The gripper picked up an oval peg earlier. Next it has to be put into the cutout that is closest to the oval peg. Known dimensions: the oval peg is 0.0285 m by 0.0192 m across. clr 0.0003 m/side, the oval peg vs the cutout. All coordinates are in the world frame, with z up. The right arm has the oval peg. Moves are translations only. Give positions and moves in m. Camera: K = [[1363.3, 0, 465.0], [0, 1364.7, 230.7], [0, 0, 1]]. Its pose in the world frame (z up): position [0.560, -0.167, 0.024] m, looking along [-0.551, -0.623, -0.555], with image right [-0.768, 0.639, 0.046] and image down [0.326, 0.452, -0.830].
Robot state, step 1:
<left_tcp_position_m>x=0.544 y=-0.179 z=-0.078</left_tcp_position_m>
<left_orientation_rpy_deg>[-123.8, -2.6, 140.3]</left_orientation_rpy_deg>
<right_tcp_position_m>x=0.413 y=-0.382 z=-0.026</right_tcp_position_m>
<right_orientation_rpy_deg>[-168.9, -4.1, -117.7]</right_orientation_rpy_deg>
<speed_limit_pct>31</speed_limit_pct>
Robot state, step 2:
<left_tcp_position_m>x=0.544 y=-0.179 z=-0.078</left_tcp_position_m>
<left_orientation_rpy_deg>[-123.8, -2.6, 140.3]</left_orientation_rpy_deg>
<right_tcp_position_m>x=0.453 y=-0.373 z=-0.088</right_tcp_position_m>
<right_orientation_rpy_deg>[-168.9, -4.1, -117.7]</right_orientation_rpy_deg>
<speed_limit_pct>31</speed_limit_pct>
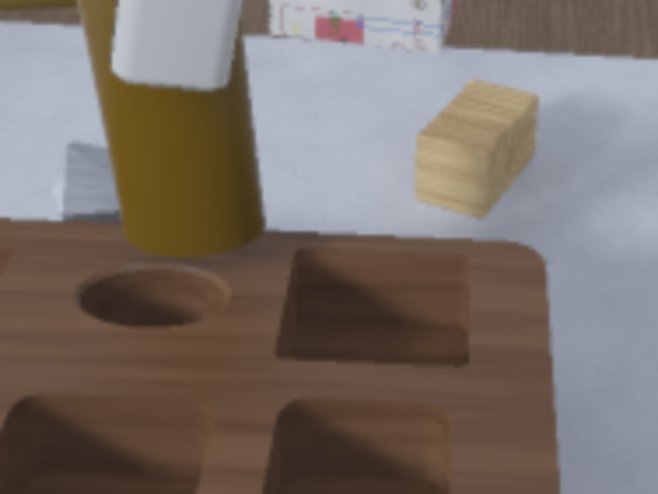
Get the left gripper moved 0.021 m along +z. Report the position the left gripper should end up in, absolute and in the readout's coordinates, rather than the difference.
x=0.544 y=-0.179 z=-0.057
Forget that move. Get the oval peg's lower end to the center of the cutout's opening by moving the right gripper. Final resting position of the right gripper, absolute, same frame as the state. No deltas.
x=0.466 y=-0.369 z=-0.097
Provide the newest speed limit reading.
31%
